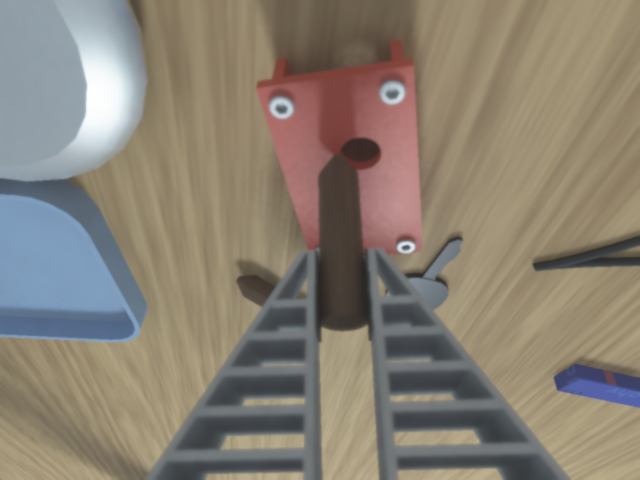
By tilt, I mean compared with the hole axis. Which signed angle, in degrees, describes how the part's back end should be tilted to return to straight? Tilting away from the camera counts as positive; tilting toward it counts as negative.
-10°
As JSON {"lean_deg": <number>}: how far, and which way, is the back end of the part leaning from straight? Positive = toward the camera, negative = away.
{"lean_deg": -10}
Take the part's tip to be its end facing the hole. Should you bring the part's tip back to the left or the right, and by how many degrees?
The right, 4°
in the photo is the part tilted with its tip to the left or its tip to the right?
left
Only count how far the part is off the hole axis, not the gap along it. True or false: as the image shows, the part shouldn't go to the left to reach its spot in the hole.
True
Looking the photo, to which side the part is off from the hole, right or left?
Left
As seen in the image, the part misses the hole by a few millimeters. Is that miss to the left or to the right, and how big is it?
To the left, 6.4 mm
